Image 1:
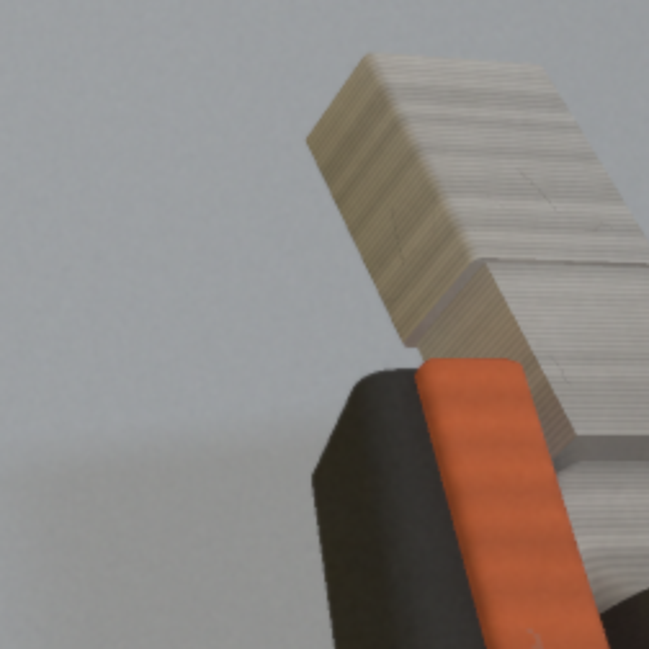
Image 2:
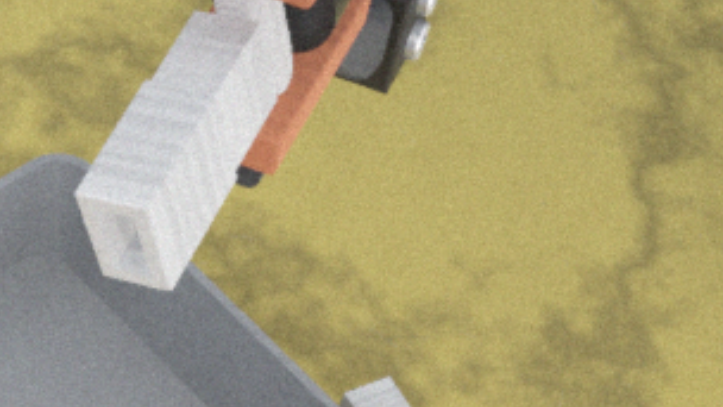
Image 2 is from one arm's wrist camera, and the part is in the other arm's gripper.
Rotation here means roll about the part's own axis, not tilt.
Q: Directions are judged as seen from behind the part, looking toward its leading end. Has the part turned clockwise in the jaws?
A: yes

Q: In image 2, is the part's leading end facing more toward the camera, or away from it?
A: toward

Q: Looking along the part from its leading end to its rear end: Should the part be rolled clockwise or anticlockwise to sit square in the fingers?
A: clockwise

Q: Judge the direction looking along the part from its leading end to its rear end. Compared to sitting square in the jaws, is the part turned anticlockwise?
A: yes

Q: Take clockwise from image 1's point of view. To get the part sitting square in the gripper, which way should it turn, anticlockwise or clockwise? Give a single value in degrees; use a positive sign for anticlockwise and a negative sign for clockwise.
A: +14.9
